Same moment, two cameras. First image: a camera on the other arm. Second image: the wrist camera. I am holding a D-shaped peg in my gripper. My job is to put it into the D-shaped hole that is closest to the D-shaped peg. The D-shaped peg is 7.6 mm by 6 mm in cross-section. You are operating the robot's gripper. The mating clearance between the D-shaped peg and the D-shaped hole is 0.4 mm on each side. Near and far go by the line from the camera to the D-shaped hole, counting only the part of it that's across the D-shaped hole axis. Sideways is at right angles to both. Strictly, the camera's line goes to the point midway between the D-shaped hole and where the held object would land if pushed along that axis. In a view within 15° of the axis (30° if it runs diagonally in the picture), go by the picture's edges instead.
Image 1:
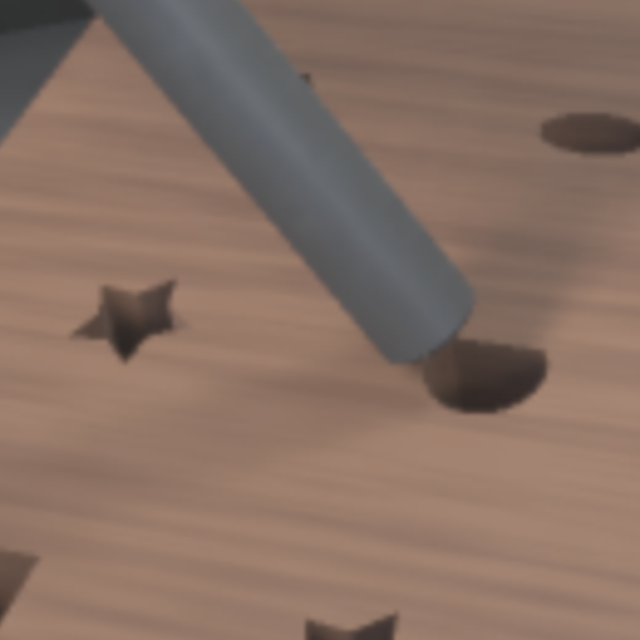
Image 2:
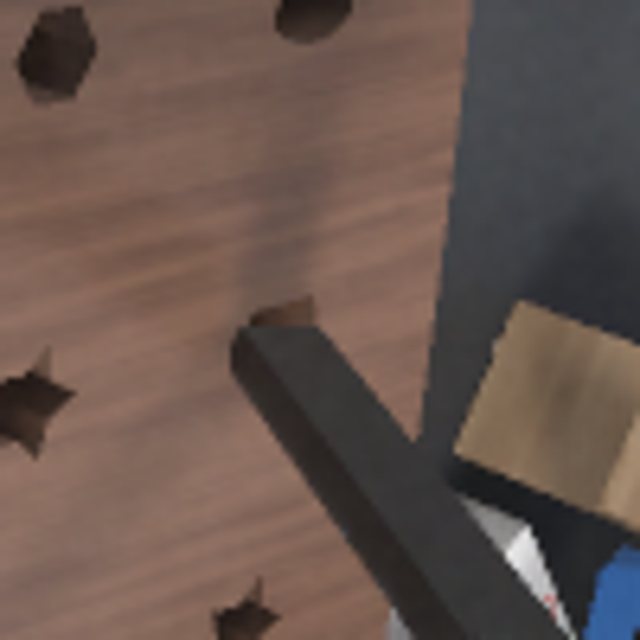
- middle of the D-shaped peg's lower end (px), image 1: (433, 327)
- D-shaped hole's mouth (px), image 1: (485, 369)
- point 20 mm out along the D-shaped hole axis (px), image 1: (447, 133)
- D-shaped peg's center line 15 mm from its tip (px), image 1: (298, 164)
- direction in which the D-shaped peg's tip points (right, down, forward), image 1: [0.58, 0.76, 0.29]
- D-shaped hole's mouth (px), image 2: (279, 335)
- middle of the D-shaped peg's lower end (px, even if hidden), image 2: (275, 350)
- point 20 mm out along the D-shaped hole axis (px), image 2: (477, 418)
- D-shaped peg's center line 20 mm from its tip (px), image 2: (356, 458)
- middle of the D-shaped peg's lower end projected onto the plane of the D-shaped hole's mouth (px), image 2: (249, 339)
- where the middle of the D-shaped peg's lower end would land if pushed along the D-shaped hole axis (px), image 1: (438, 358)
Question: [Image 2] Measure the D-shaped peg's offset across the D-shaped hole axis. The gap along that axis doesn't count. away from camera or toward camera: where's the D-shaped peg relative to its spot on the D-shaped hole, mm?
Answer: toward camera, 3.3 mm
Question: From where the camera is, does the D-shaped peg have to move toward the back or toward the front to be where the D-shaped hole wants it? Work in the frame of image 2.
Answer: back
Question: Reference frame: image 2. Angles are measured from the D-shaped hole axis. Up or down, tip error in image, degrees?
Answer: Up 13°
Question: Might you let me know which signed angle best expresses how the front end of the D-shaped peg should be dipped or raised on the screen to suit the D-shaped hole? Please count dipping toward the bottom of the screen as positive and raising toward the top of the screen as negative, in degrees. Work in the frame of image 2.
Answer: +13°
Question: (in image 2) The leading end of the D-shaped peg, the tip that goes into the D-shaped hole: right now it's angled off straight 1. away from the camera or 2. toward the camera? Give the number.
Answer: 1
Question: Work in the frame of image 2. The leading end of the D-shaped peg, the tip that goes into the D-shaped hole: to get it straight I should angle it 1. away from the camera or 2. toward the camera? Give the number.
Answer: 2
